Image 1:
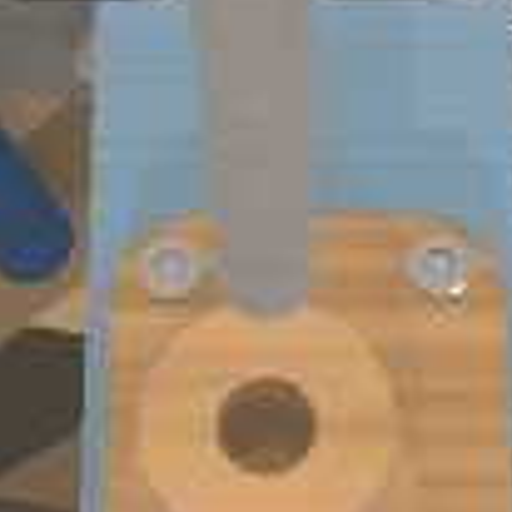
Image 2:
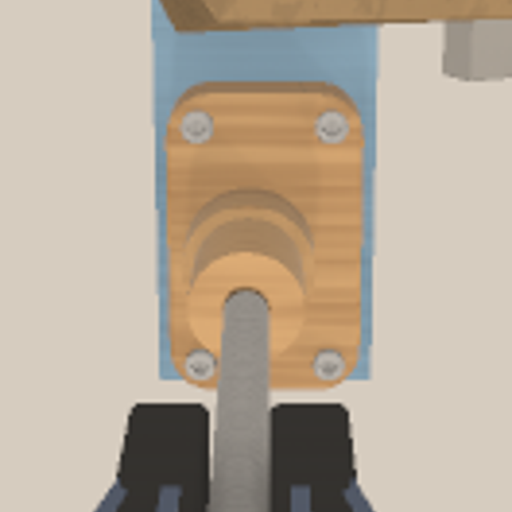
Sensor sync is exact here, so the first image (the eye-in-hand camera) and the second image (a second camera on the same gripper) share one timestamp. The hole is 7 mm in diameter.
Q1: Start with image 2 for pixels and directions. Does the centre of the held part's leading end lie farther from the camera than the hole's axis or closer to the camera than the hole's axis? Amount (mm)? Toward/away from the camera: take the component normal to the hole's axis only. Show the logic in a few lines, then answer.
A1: Image 2: tip at (246, 311), hole at (246, 308)
Image 1: tip at (265, 276), hole at (266, 423)
Let g be the gap along the axis, d the offset away from image 2's camera, and s the offset to the right in image 2
s ≈ 0.0 mm
In image 2 it looks 0.3 mm out along the axis: 0.34 g + 0.94 d = 0.3
In image 1 it looks 9.6 mm out along the axis: 0.28 g - 0.95 d - 0.14 s = 9.6
Solving: g = 15.9 mm, d = -5.4 mm
So: closer, 5.4 mm

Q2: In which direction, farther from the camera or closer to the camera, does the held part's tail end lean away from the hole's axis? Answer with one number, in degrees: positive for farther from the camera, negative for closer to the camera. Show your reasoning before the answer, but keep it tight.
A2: Tip at (246, 311)
50 mm back along its center line: (240, 460)
If it were straight, that would be at (237, 459)
The difference has a component of 0.7 px farther from the camera
At about 8.01 px/mm, that's 0.7 / 8.01 = 0.1 mm
Its tail end leans asin(0.1 / 50) = 0° that way
So: 0
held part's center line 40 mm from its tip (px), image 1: (251, 33)
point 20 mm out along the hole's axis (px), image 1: (259, 335)
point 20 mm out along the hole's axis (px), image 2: (243, 356)
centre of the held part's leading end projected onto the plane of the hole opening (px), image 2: (248, 276)
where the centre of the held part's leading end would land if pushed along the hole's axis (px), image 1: (270, 350)

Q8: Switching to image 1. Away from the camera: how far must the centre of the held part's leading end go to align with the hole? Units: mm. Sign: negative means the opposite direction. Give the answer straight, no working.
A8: -5.3

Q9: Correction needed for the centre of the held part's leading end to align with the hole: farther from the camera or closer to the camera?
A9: closer
